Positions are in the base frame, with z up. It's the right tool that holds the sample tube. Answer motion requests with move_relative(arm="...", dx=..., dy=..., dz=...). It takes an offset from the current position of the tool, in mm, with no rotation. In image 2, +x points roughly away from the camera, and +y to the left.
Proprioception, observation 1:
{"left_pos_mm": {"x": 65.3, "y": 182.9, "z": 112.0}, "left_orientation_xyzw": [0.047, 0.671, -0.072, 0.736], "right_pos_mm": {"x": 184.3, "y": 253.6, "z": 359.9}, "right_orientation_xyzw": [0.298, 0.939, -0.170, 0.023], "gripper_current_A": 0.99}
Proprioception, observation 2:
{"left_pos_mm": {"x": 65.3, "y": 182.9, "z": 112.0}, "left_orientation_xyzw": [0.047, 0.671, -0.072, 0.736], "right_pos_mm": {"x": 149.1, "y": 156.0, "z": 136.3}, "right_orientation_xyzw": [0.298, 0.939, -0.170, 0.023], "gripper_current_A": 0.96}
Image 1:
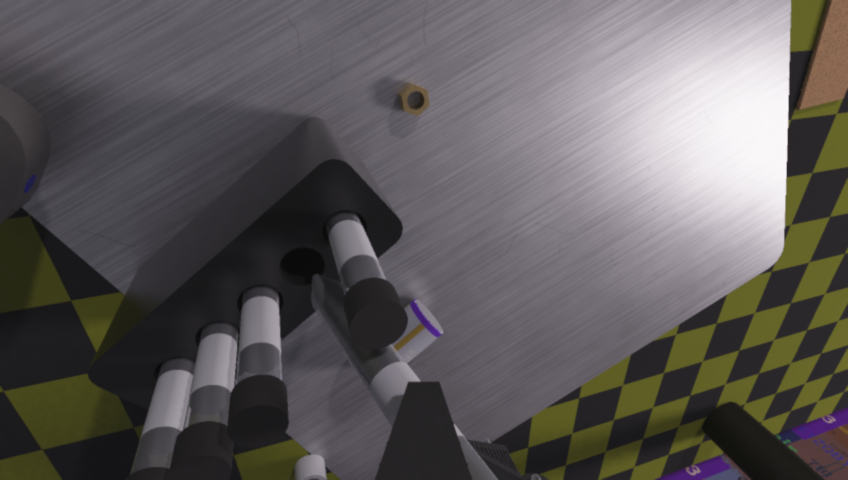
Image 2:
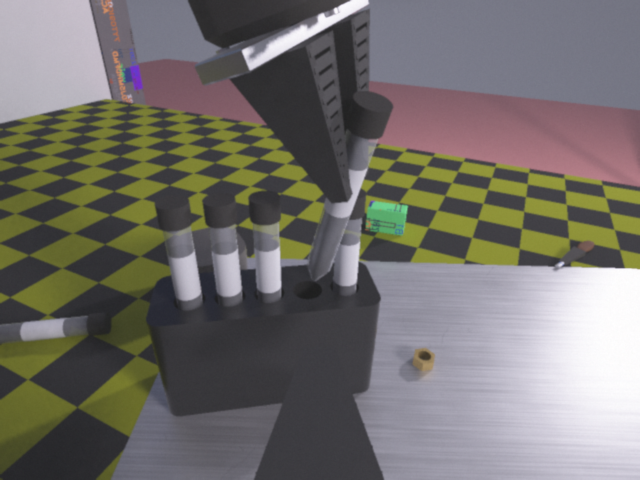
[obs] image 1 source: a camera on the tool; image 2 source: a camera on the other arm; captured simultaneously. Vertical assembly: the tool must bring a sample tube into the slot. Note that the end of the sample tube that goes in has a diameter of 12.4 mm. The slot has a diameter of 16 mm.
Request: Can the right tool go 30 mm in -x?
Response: move_relative(arm="right", dx=-30.0, dy=0.0, dz=0.0)
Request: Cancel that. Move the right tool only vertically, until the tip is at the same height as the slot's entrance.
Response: move_relative(arm="right", dx=0.0, dy=0.0, dz=-9.0)
